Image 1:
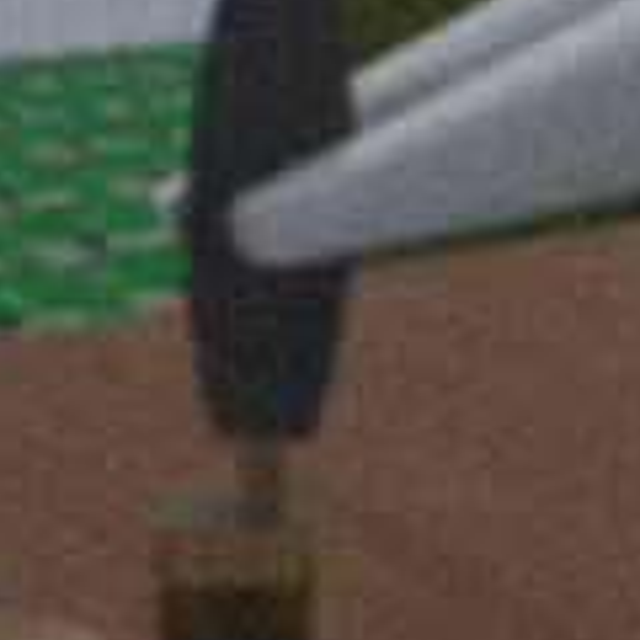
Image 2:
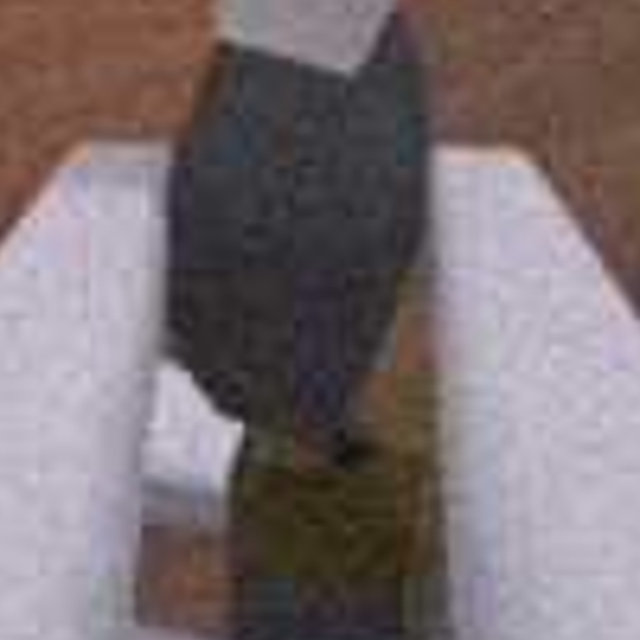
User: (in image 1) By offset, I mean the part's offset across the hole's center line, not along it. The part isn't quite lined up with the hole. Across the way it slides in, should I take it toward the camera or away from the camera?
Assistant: away
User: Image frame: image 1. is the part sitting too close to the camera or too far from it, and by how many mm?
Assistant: too close to the camera, 3 mm
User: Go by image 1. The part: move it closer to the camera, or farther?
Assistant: Farther
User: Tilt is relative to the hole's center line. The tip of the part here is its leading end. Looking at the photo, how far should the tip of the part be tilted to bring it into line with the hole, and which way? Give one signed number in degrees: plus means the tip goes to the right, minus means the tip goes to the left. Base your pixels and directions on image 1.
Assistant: 2°
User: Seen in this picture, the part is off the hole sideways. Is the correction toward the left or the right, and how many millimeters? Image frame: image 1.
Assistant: Toward the left, 2 mm
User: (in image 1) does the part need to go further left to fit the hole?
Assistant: yes
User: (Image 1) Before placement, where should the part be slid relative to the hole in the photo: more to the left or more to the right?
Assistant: It should be slid more to the left.
